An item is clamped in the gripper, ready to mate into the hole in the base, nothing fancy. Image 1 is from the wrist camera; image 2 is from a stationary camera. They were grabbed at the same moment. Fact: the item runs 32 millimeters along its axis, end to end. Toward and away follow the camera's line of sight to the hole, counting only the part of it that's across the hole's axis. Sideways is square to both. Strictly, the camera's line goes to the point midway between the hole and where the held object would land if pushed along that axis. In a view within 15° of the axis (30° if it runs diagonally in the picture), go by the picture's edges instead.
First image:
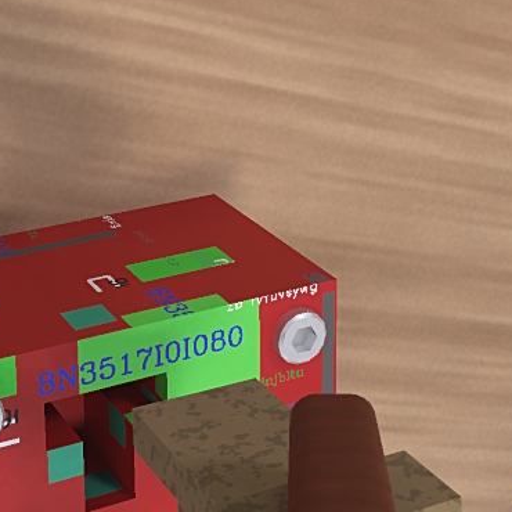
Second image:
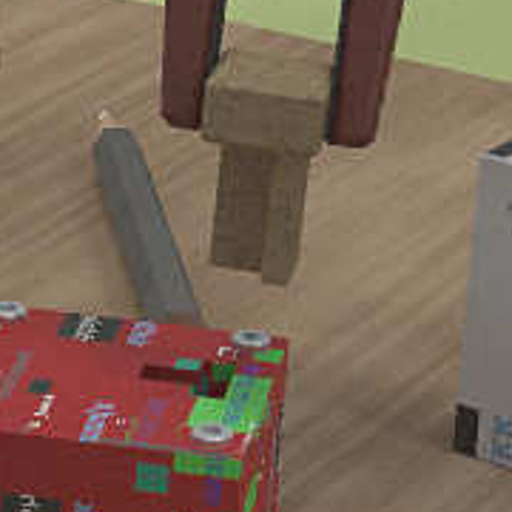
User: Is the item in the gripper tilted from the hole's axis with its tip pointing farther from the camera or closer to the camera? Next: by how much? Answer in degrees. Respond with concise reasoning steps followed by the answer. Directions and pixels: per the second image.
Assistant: Tip at (251, 267)
30 mm back along its center line: (272, 81)
If it were straight, that would be at (264, 82)
The difference has a component of 1.7 px farther from the camera
At about 2.14 px/mm, that's 1.7 / 2.14 = 0.8 mm
Its back end leans asin(0.8 / 30) = 2° that way, so its tip points closer to the camera
Answer: 2° closer
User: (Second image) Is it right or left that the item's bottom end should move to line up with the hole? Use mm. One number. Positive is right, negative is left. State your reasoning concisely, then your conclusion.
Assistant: Tip at (251, 267), hole at (185, 376)
Gap along the axis ≈ 19.9 mm
Pushed straight in, it lands at (243, 386)
Its miss has a component of 58.0 px right
Scale that way ≈ 6.4 px/mm
Offset = 58.0 / 6.4 = 9.1 mm
Answer: -9.1
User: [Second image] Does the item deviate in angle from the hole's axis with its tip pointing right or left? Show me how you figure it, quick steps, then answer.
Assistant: Tip at (251, 267)
30 mm back along its center line: (272, 81)
If it were straight, that would be at (264, 82)
The difference has a component of 8.7 px right
At about 6.62 px/mm, that's 8.7 / 6.62 = 1.3 mm
Its back end leans asin(1.3 / 30) = 2° that way, so its tip points left
Answer: left
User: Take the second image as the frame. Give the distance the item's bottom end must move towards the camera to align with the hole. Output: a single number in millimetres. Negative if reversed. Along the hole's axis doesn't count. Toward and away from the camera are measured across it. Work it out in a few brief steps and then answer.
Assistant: The second image: tip at (251, 267), hole at (185, 376)
The first image: tip at (197, 454), hole at (108, 447)
Let g be the gap along the axis, d the offset away from the second image's camera, and s the offset to the right in the second image
s ≈ 9.1 mm
In the second image it looks 17.4 mm out along the axis: 0.92 g + 0.39 d = 17.4
In the first image it looks 5.8 mm across the axis (right is positive): -0.91 d + 0.42 s = 5.8
Solving: g = 19.8 mm, d = -2.2 mm
Answer: -2.2
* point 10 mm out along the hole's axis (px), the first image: (146, 492)
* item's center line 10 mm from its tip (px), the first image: (243, 504)
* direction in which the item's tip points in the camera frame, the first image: [-0.43, -0.17, 0.88]
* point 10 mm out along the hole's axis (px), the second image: (189, 317)
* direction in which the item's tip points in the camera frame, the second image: [-0.11, 0.92, 0.39]
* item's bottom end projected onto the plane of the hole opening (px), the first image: (114, 367)
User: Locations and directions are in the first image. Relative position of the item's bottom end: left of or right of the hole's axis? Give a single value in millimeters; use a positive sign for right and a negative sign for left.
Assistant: 6.1
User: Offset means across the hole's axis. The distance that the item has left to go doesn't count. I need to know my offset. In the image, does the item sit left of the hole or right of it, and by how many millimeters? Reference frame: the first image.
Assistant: Right of it, 6.1 mm
